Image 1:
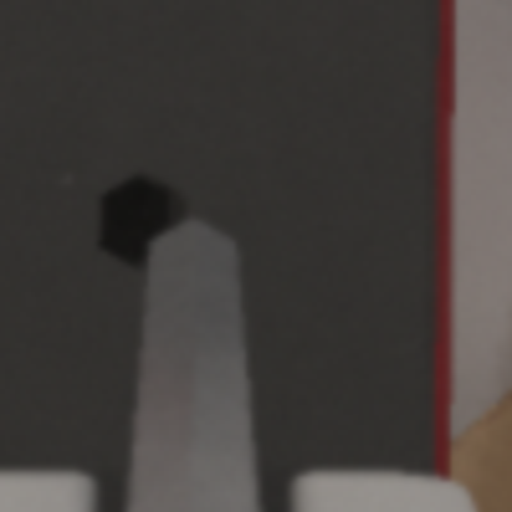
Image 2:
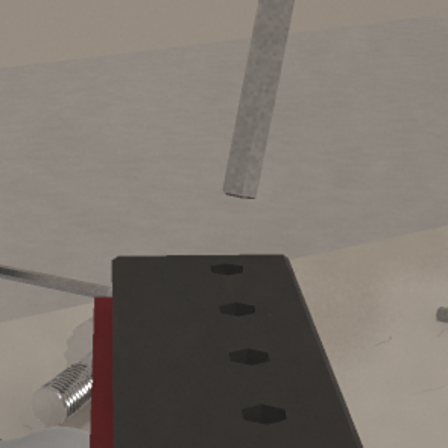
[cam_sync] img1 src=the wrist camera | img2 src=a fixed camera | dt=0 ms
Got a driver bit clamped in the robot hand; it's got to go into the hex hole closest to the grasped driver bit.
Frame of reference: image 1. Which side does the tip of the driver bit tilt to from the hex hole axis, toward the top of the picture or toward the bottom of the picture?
up
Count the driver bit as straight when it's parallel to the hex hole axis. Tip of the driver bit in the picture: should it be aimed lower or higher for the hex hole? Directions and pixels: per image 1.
lower
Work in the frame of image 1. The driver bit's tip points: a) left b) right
b
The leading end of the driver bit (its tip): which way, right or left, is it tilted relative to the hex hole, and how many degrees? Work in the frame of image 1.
Right, 10°
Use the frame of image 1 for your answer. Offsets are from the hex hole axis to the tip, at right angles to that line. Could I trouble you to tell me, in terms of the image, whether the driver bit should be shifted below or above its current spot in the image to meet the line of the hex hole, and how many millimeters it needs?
Above, 2 mm
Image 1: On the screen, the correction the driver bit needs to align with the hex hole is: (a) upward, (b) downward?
(a) upward
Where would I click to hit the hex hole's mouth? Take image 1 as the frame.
(142,221)
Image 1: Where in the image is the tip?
(193,265)
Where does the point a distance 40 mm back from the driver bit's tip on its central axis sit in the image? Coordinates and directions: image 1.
(193,450)
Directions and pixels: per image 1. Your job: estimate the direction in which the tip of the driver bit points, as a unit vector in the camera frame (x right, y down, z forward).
[0.01, -0.11, 0.99]
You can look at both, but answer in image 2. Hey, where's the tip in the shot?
(238,195)
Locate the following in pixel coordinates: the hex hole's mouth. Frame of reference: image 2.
(237,309)
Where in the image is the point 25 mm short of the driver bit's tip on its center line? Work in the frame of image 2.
(272,19)
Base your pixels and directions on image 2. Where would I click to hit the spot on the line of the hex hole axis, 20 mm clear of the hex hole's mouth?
(241,177)
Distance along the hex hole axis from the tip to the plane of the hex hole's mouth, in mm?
17 mm
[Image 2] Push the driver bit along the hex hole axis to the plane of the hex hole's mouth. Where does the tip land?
(235,305)
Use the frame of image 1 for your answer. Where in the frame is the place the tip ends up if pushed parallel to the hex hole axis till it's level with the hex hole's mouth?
(143,251)
